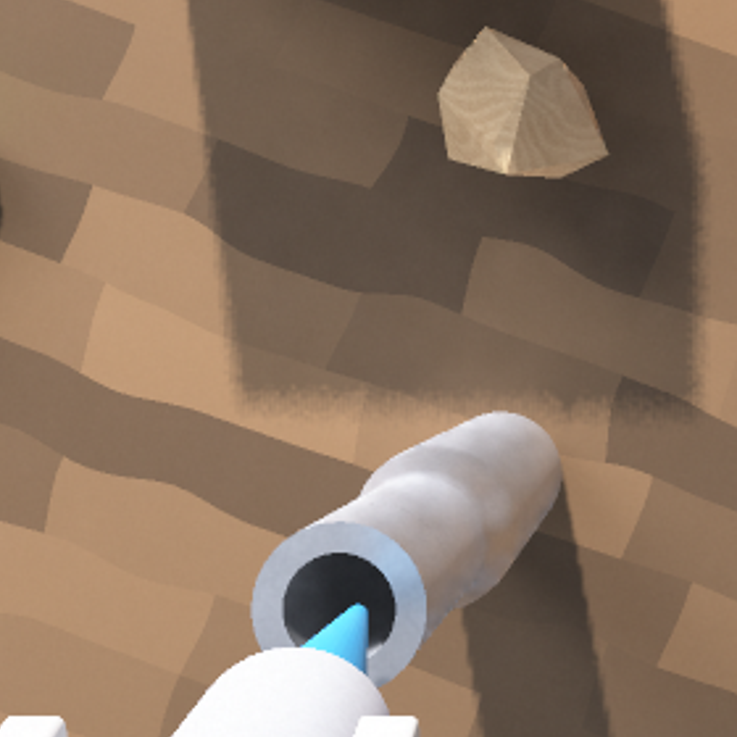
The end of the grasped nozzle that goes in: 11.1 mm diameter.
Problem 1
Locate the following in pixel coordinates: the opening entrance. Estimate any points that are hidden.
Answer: [339, 609]

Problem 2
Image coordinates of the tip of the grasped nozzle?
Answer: [357, 614]

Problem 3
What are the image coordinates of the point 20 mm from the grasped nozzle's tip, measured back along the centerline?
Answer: [334, 662]

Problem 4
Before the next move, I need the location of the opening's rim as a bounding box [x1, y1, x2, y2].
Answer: [282, 552, 395, 666]

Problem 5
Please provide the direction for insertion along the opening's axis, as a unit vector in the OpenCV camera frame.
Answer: [0.00, 0.00, 1.00]

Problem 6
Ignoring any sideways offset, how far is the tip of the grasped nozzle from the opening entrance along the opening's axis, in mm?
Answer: 4.8 mm

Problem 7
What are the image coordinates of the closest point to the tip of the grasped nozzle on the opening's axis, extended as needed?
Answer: [328, 618]

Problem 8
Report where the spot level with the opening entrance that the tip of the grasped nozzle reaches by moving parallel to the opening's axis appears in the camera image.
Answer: [367, 605]

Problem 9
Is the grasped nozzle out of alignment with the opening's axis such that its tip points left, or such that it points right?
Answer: Left

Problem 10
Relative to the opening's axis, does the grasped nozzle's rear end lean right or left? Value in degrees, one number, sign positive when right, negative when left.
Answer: 7

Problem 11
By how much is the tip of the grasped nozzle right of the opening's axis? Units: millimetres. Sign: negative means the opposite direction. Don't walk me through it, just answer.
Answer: 3.2

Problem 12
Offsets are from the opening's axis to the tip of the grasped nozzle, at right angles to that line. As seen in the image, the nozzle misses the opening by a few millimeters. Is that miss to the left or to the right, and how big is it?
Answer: To the right, 3.2 mm

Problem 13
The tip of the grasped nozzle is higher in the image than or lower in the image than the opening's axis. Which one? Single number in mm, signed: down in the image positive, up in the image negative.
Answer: -0.4

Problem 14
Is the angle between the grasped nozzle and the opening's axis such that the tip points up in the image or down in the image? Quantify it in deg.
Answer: 1° up

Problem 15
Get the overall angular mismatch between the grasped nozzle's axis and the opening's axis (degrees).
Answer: 7
